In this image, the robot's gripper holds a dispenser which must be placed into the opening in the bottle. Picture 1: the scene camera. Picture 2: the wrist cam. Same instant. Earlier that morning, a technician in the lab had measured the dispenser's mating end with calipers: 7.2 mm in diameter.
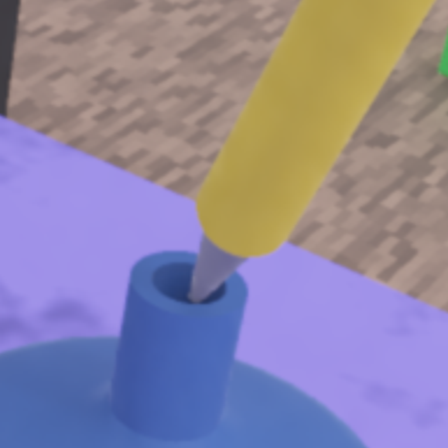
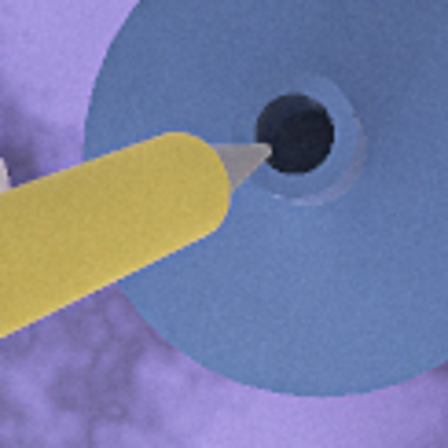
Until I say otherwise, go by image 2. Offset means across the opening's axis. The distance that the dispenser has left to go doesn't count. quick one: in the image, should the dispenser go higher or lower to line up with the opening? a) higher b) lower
a
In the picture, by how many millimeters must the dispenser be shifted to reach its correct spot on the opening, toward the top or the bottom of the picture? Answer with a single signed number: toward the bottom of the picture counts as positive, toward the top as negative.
-1.7 mm
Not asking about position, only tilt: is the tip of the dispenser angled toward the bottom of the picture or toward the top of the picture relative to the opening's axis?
up
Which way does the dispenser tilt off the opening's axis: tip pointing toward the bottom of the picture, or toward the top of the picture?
up
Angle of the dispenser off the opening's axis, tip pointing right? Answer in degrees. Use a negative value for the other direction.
21
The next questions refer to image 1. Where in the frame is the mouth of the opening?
[189, 283]
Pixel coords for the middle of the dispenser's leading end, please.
[195, 296]
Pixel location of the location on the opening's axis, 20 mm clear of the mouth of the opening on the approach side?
[219, 122]
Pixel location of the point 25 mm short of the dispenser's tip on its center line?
[268, 170]
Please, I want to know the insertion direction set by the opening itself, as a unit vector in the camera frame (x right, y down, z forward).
[-0.17, 0.81, 0.56]
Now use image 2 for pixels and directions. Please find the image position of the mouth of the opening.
[294, 134]
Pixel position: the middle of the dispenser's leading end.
[265, 150]
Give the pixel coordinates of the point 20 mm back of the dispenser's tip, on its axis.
[164, 193]
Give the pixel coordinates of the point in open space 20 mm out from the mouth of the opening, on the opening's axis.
[271, 111]
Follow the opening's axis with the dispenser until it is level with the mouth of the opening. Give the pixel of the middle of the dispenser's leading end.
[265, 151]
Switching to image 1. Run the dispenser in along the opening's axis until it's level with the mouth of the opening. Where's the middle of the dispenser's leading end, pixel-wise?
[195, 300]
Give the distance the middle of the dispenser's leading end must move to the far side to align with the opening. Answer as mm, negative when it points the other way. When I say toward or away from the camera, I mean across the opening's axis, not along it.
3.3
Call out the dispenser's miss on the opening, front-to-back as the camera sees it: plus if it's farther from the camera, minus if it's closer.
-3.3 mm
